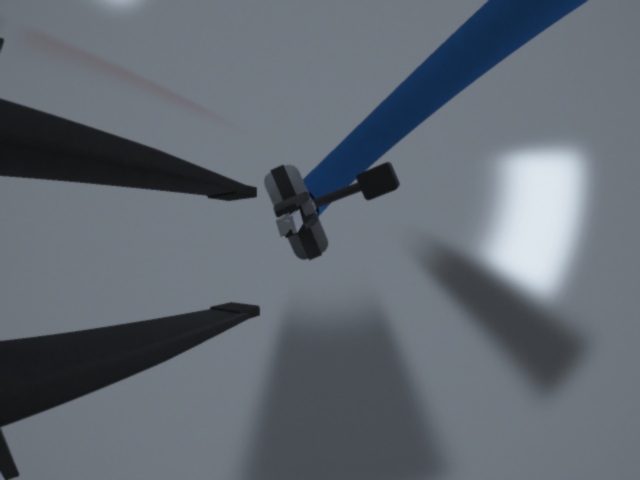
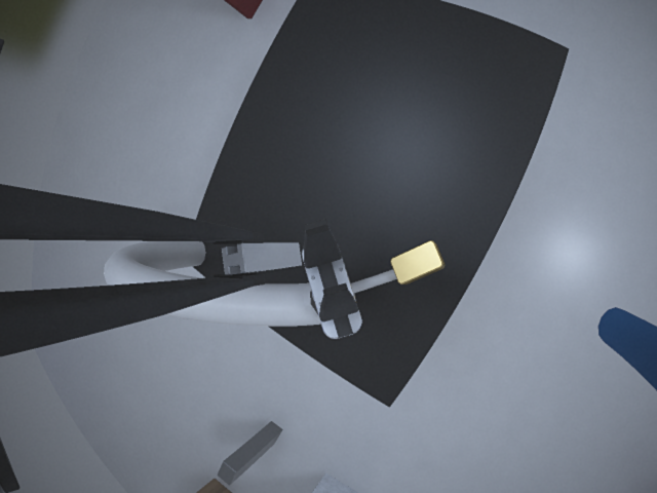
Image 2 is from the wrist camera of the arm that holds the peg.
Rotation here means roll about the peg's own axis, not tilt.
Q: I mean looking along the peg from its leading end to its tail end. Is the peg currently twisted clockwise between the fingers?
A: Yes
